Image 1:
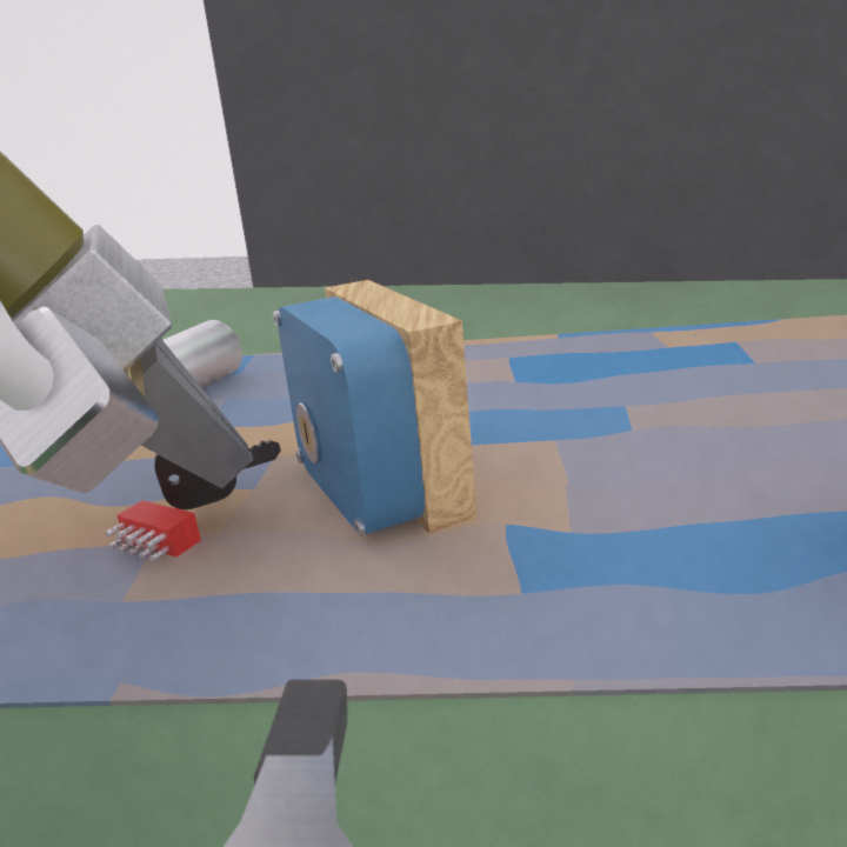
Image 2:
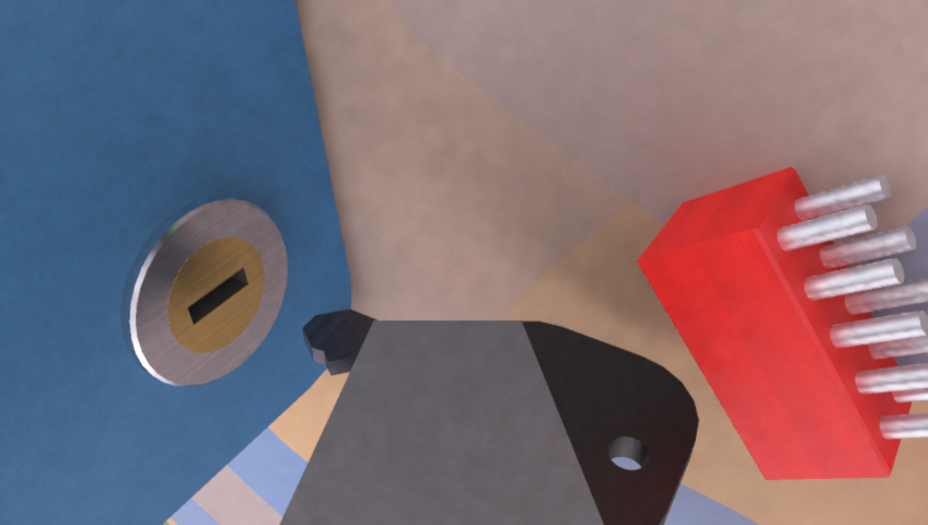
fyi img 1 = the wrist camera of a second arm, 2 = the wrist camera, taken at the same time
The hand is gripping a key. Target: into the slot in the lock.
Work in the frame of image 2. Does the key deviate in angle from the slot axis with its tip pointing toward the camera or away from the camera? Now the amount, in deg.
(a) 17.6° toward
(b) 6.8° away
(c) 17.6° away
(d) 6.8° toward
d

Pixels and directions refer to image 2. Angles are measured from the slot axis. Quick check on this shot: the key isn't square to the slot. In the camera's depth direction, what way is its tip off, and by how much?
Toward the camera, 6.8°

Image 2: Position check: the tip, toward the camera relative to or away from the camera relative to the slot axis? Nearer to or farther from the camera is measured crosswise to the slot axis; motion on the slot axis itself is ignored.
Away
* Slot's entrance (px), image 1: x=306, y=433
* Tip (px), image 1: x=279, y=446
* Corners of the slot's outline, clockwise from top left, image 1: x=303, y=421, x=305, y=423, x=309, y=445, x=307, y=443
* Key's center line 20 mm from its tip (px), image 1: x=227, y=462
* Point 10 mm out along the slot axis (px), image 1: x=280, y=440
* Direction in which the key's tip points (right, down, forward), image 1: [0.93, -0.28, 0.25]
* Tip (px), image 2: x=310, y=328
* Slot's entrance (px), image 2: x=218, y=295
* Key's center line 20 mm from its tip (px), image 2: x=455, y=390
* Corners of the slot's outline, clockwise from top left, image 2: x=187, y=307, x=243, y=267, x=248, y=283, x=193, y=324
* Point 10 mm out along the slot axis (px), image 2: x=278, y=322
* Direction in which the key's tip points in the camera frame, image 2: [-0.87, -0.31, 0.38]
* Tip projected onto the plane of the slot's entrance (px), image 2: x=252, y=303
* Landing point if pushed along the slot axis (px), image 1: x=304, y=440

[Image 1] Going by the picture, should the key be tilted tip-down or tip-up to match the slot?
tip-down

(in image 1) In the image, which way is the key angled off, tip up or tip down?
Tip up
